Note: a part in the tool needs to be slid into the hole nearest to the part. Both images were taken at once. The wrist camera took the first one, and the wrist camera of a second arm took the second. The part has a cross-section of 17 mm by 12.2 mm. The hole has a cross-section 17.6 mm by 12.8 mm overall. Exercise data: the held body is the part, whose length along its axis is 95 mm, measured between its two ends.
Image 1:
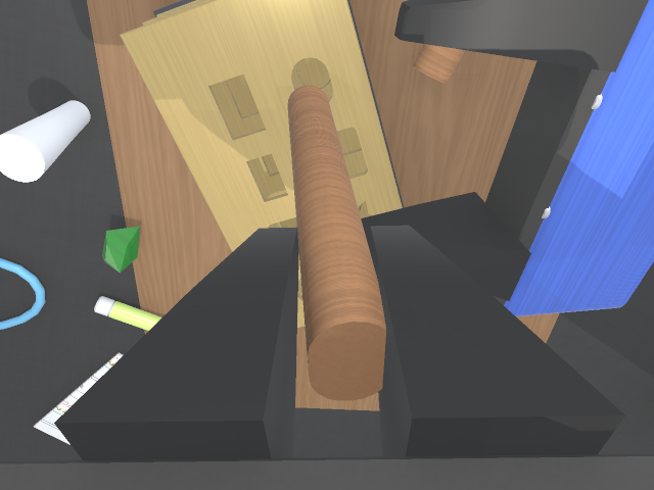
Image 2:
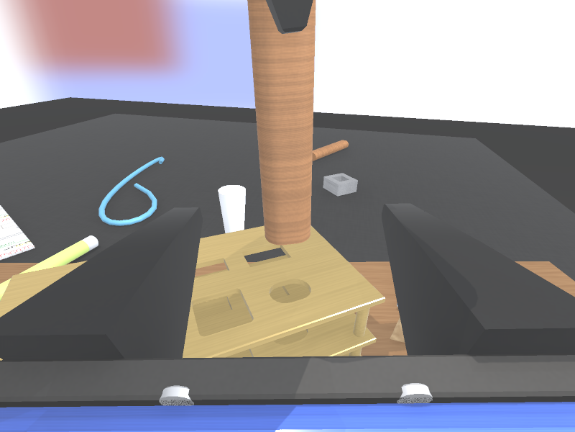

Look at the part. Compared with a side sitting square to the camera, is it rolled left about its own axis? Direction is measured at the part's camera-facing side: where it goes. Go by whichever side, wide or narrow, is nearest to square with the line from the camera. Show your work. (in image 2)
Across its tip, its midline runs from (265,236) to (309,232)
Square to the camera, that would run from (265,234) to (310,233)
So it's rolled about 7° right
Answer: no
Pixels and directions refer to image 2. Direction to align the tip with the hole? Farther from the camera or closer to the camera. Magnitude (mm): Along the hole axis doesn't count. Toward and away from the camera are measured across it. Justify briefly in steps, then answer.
Image 2: tip at (287,234), hole at (290,290)
Image 1: tip at (308,113), hole at (312,84)
Let g be the gap along the axis, d the offset away from image 2's camera, and s the offset to the right in image 2
s ≈ -1.7 mm
In image 2 it looks 20.3 mm out along the axis: 0.75 g + 0.66 d + 0.01 s = 20.3
In image 1 it looks -0.7 mm across the axis (right is positive): -1.0 d + 0.07 s = -0.7
Solving: g = 26.6 mm, d = 0.6 mm
Answer: closer, 0.6 mm
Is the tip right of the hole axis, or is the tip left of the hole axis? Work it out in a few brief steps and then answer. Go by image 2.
Tip at (287,234), hole at (290,290)
Gap along the axis ≈ 26.5 mm
Pushed straight in, it lands at (286,289)
Its miss has a component of 4.1 px left
Scale that way ≈ 2.43 px/mm
Offset = 4.1 / 2.43 = 1.7 mm
Answer: left
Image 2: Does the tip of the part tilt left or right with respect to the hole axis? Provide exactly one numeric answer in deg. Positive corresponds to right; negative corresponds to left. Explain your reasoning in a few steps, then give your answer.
Tip at (287,234)
50 mm back along its center line: (284,92)
If it were straight, that would be at (292,90)
The difference has a component of 7.5 px left
At about 3.42 px/mm, that's 7.5 / 3.42 = 2.2 mm
Its tail end leans asin(2.2 / 50) = 3° that way, so its tip points right
Answer: 3
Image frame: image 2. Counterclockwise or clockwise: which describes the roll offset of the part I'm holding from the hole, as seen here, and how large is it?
Clockwise, 16°.
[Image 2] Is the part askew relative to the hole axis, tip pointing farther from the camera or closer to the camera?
farther
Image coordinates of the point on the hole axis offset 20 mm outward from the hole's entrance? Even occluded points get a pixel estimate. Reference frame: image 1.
(311,101)
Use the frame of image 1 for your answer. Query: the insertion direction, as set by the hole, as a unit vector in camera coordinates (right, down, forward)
[-0.01, -0.55, 0.84]
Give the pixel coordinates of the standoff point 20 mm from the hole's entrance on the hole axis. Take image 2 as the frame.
(291,249)
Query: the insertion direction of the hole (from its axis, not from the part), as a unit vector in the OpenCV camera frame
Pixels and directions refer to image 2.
[-0.02, 0.88, 0.47]
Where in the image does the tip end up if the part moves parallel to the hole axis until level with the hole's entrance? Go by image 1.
(310,88)
